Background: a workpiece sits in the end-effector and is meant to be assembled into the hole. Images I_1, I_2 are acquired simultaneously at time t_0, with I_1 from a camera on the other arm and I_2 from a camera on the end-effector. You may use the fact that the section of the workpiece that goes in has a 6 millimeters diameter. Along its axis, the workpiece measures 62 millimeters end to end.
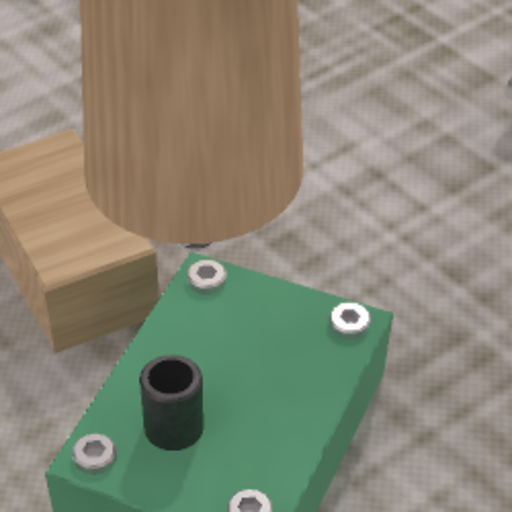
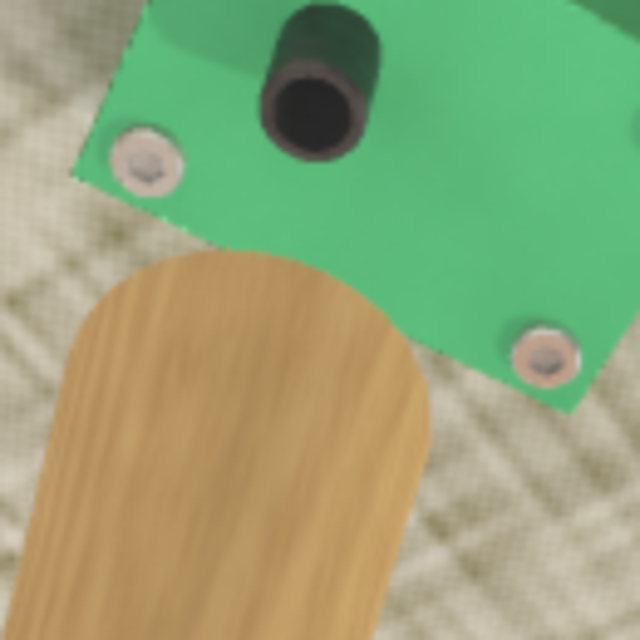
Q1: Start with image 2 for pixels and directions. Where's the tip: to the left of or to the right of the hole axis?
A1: right

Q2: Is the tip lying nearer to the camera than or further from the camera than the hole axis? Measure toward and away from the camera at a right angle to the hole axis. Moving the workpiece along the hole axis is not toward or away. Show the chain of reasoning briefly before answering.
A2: Image 2: tip at [269, 331], hole at [312, 115]
Image 1: tip at [195, 236], hole at [170, 376]
Let g be the gap along the axis, d the offset away from image 2's camera, and s the offset to the right in image 2
s ≈ 1.2 mm
In image 2 it looks 15.5 mm out along the axis: 0.46 g + 0.89 d - 0.01 s = 15.5
In image 1 it looks 17.0 mm out along the axis: 0.65 g - 0.23 d + 0.72 s = 17.0
Solving: g = 26.2 mm, d = 3.9 mm
So: further

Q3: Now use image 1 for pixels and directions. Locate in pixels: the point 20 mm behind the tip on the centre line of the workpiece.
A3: [191, 98]

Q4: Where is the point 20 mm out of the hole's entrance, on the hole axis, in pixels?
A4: [164, 273]

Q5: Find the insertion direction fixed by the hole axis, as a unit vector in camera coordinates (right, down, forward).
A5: [0.04, 0.58, 0.82]

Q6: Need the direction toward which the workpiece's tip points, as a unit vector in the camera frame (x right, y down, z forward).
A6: [0.04, 0.58, 0.82]

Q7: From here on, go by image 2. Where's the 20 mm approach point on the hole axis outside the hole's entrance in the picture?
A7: [277, 239]

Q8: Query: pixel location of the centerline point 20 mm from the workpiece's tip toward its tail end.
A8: [226, 493]

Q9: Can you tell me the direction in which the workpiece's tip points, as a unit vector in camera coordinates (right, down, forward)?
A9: [0.06, -0.65, 0.76]

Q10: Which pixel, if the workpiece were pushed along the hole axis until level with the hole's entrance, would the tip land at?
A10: [315, 161]

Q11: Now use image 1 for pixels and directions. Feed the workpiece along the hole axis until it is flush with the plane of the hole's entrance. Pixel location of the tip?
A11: [199, 374]
